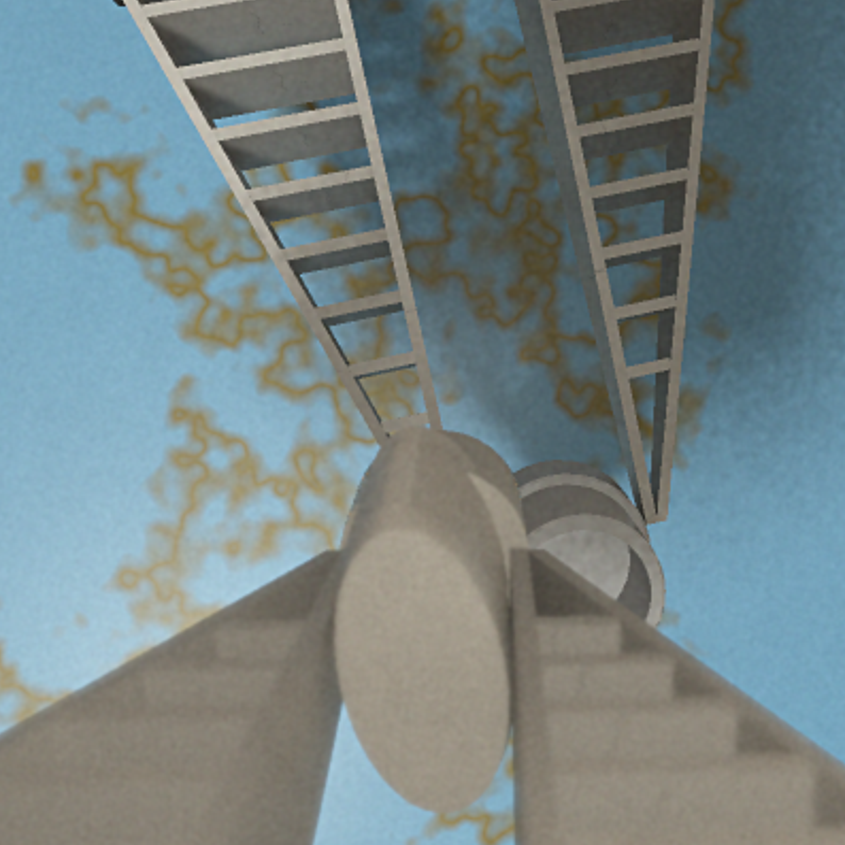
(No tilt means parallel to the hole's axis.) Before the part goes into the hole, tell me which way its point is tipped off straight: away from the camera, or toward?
Away
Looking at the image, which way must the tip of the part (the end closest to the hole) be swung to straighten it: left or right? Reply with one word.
left
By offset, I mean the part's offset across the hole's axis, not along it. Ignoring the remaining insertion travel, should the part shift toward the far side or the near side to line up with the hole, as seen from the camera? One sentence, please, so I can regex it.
It should shift toward the far side.
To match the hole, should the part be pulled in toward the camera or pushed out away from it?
Pushed out
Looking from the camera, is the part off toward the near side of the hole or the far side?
Near side
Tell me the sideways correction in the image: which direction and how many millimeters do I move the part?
Right, 12.9 mm
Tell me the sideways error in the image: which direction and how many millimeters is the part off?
Left, 12.9 mm
